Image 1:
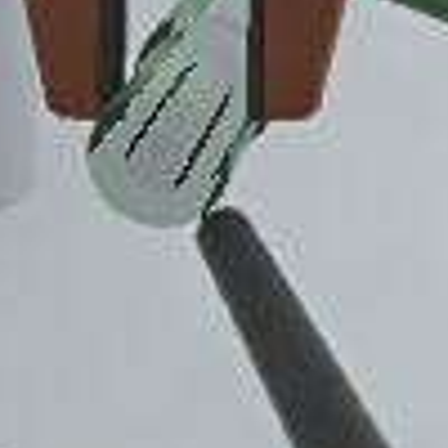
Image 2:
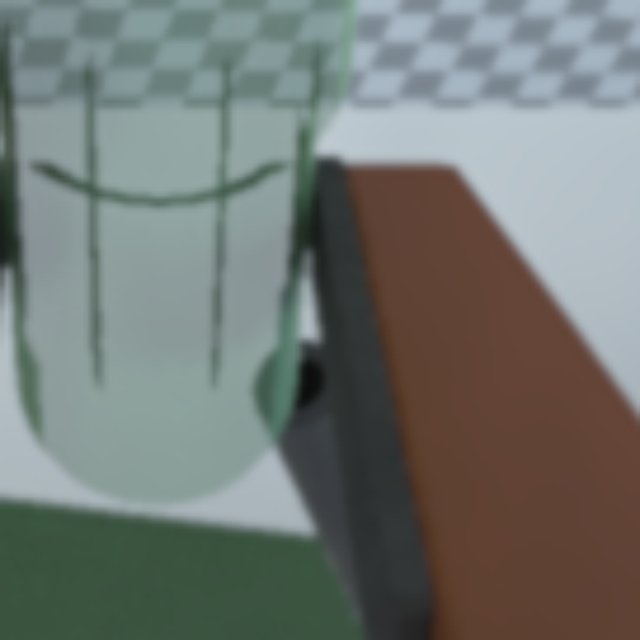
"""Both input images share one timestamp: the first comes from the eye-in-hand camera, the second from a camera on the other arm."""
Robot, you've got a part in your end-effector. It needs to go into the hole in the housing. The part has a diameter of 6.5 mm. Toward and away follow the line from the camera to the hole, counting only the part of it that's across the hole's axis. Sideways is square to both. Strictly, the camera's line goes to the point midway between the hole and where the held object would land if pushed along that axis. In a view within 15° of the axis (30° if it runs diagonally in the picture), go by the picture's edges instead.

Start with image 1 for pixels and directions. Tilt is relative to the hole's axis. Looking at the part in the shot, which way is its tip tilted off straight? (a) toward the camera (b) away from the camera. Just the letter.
b
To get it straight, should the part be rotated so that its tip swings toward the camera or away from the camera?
Toward the camera
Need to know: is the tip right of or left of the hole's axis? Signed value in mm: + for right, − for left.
11
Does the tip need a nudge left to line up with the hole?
yes
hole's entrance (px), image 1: (157, 162)
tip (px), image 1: (224, 234)
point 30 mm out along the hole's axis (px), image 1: (87, 273)
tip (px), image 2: (298, 382)
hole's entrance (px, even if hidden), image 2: (155, 363)
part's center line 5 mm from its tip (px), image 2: (320, 431)
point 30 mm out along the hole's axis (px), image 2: (154, 611)
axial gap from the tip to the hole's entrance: 10 mm
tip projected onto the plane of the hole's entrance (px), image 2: (306, 292)
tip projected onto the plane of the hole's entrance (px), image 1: (240, 199)
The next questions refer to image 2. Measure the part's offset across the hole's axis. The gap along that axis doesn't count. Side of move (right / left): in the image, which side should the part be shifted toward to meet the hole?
Left
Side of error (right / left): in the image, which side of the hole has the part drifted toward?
Right
